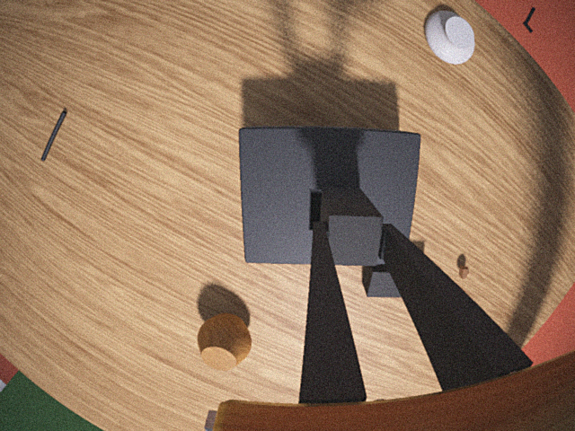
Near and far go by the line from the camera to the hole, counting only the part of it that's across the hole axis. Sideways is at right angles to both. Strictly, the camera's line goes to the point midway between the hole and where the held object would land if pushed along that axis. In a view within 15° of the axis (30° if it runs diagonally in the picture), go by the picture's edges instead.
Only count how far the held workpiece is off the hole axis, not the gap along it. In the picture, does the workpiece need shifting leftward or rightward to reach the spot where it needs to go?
It needs shifting leftward.
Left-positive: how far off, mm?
-7.8 mm
